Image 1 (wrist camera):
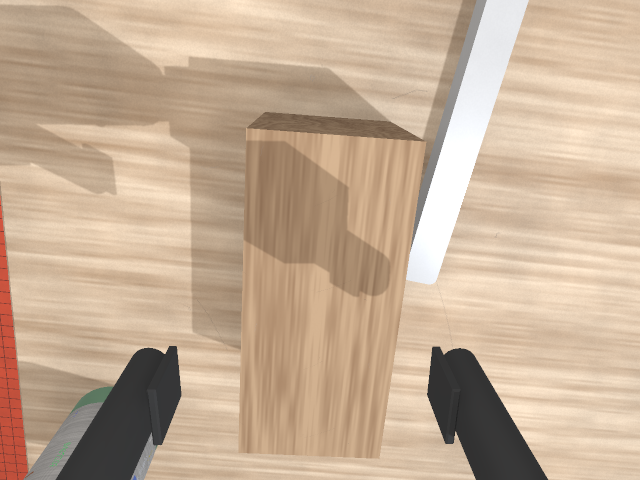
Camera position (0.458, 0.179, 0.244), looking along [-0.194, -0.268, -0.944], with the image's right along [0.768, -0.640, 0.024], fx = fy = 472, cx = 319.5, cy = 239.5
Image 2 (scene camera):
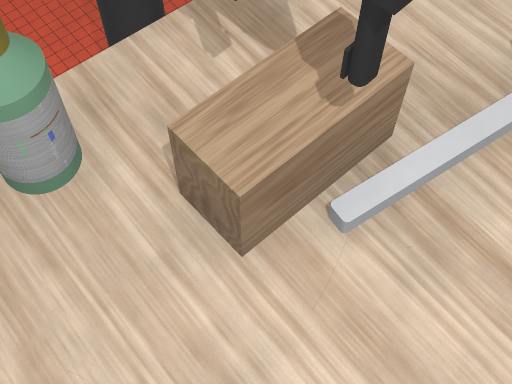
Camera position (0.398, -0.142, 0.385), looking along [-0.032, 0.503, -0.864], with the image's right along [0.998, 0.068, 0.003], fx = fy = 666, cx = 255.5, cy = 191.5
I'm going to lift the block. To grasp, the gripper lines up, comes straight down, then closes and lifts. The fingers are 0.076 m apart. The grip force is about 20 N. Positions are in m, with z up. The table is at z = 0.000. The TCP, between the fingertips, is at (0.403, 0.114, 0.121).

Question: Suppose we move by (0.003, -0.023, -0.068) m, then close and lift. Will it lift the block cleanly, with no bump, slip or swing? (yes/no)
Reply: no

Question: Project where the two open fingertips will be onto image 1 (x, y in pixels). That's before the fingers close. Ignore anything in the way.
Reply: (259, 310) and (427, 310)

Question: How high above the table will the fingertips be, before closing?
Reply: 0.053 m

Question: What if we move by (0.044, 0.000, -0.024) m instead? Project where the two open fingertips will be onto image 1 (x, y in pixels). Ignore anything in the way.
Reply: (292, 254) and (518, 255)

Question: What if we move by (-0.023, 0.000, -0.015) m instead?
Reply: (143, 382) and (364, 381)

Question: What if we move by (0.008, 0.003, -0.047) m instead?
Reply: (219, 282) and (412, 284)

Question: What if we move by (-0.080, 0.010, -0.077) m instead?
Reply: (88, 356) and (246, 356)

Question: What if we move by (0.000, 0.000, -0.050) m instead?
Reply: (211, 297) and (399, 297)

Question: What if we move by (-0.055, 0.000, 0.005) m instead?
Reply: (52, 476) and (293, 475)

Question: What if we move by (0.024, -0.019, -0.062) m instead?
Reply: (289, 283) and (465, 284)

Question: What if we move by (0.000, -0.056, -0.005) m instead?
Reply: (300, 467) and (519, 466)
